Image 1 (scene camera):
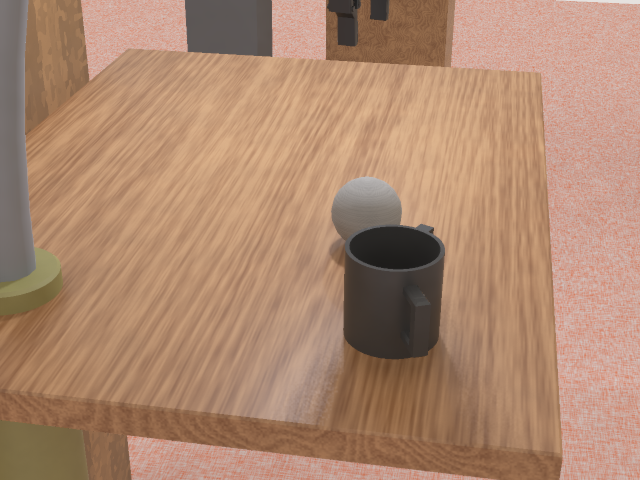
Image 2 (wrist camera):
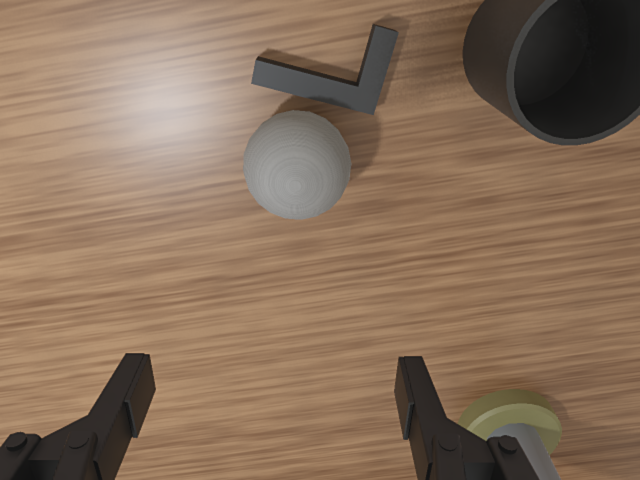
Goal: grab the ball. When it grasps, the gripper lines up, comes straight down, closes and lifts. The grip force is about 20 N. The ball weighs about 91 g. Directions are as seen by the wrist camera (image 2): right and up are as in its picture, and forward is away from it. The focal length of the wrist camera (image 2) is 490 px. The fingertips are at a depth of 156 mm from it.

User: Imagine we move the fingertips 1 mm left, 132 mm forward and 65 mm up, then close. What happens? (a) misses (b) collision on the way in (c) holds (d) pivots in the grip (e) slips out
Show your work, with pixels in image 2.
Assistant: Open fingertips: (227, 199) and (358, 201)
Their height above the table: 57 mm
Way in: clear.
The fingers overlap it by 9 mm from their tips.
They meet a corner or a slope.
That's too steep for friction to hold.
Answer: e
